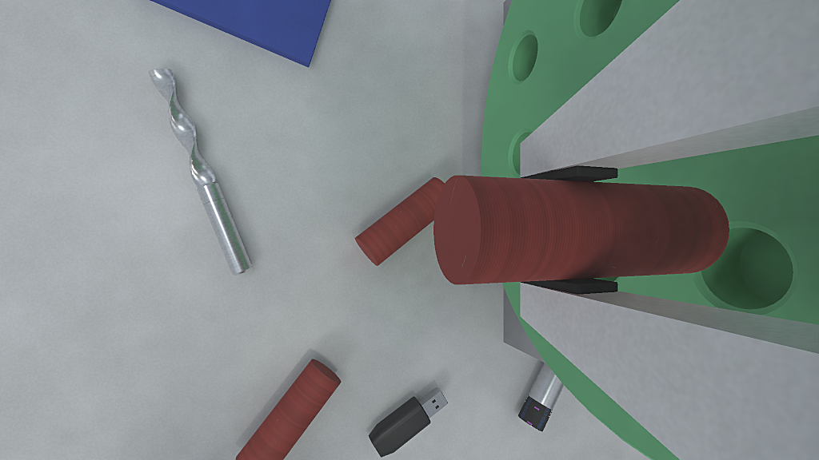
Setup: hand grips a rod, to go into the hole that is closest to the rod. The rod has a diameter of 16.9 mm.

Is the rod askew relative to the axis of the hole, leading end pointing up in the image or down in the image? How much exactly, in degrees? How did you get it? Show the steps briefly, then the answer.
Leading end at (681, 230)
30 mm back along its center line: (554, 230)
If it were straight, that would be at (554, 230)
The difference has a component of 0.0 px down in the image
At about 5.83 px/mm, that's 0.0 / 5.83 = 0.0 mm
Its tail end leans asin(0.0 / 30) = 0° that way
=> 0 degrees
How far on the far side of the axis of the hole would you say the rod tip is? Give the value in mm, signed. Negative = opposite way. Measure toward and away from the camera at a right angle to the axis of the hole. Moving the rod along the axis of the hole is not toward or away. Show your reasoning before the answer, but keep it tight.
Leading end at (681, 230), hole at (737, 268)
Gap along the axis ≈ 17.3 mm
Pushed straight in, it lands at (741, 230)
Its miss has a component of 6.8 px closer to the camera
Scale that way ≈ 5.33 px/mm
Offset = 6.8 / 5.33 = 1.3 mm
=> -1.3
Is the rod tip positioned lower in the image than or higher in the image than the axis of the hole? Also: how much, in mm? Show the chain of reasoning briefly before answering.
Leading end at (681, 230), hole at (737, 268)
Gap along the axis ≈ 17.3 mm
Pushed straight in, it lands at (741, 230)
Its miss has a component of 38.2 px up in the image
Scale that way ≈ 4.76 px/mm
Offset = 38.2 / 4.76 = 8.0 mm
=> higher, 8.0 mm
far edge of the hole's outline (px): (696, 267)
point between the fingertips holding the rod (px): (535, 230)
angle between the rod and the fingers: 90 degrees
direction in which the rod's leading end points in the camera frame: [0.95, 0.00, 0.32]
